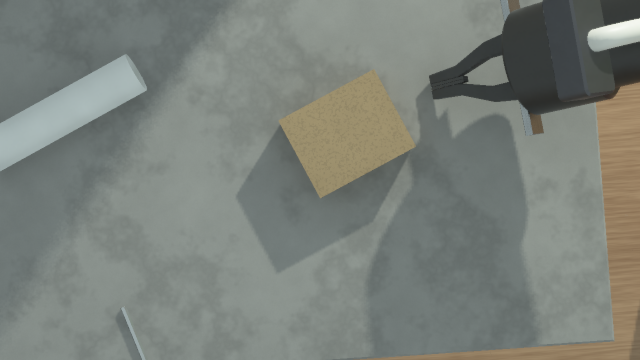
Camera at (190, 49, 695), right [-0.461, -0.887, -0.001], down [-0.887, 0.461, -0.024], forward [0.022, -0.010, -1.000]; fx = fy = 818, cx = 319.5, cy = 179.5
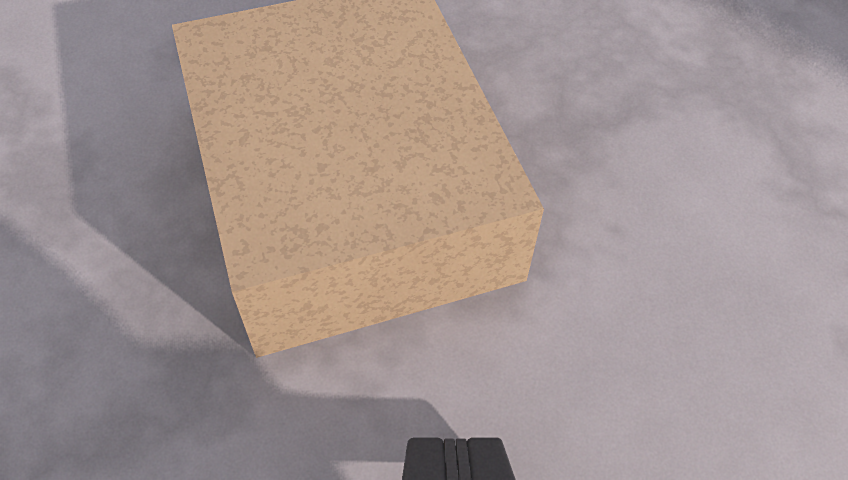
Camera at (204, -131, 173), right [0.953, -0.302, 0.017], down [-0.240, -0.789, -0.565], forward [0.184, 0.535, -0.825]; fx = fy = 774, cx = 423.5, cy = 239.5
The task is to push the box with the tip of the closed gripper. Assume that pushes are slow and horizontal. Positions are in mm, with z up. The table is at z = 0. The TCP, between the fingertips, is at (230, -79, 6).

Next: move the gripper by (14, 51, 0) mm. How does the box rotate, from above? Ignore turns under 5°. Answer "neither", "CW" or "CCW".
CCW
